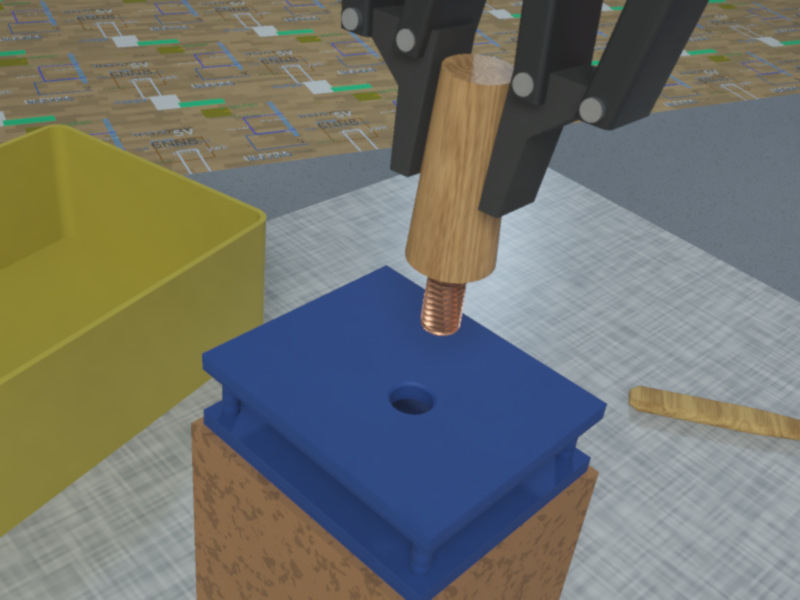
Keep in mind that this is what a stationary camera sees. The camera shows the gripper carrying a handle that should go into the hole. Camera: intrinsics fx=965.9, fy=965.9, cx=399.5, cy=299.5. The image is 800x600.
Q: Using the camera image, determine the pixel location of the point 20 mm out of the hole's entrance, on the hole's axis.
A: (420, 337)
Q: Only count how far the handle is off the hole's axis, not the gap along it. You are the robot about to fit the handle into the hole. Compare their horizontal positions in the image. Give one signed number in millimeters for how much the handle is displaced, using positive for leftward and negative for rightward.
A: -4.2 mm
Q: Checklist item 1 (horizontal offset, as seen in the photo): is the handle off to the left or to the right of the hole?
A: Right
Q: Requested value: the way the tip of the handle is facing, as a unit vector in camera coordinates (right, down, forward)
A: [-0.10, 0.81, 0.58]
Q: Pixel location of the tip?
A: (439, 324)
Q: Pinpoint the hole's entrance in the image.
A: (412, 397)
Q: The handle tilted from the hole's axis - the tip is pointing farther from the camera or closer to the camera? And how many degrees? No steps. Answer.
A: 0°
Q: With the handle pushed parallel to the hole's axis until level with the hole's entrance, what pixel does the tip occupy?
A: (428, 396)
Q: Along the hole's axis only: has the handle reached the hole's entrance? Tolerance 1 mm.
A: No
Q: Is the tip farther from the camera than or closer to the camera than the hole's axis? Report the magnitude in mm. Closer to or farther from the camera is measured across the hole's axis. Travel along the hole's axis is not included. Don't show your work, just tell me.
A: 1.5 mm farther
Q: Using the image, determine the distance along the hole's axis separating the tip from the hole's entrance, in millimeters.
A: 23.6
